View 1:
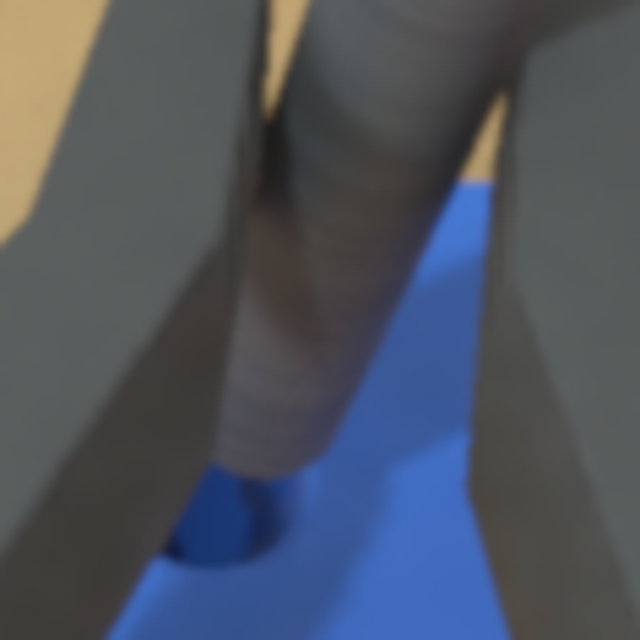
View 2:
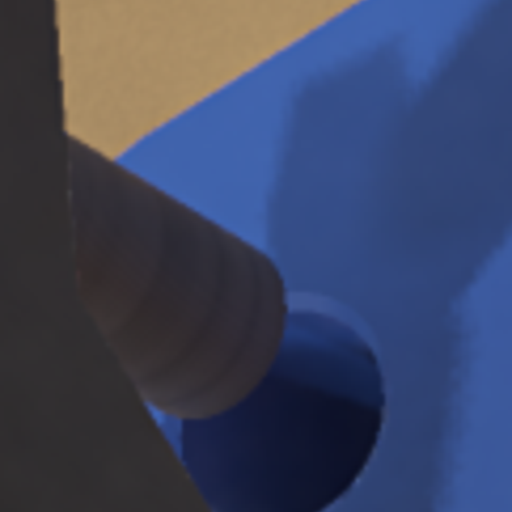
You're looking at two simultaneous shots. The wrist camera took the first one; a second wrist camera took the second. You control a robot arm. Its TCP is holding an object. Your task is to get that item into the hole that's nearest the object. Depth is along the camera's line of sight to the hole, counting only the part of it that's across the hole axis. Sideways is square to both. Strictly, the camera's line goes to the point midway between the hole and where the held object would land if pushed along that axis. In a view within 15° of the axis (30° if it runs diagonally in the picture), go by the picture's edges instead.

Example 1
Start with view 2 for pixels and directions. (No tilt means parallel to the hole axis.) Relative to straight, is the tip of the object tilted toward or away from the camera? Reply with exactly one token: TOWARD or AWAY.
TOWARD
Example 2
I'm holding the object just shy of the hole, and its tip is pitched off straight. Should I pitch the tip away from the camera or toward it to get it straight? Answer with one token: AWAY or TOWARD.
AWAY
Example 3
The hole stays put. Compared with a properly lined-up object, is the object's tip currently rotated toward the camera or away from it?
The tip is rotated 3° toward the camera.
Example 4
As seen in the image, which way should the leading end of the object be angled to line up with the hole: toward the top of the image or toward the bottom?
bottom
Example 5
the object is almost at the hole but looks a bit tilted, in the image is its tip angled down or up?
its tip is angled up.
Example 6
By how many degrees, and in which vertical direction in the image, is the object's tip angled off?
4° up
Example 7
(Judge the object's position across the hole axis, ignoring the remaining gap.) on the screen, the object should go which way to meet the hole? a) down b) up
a
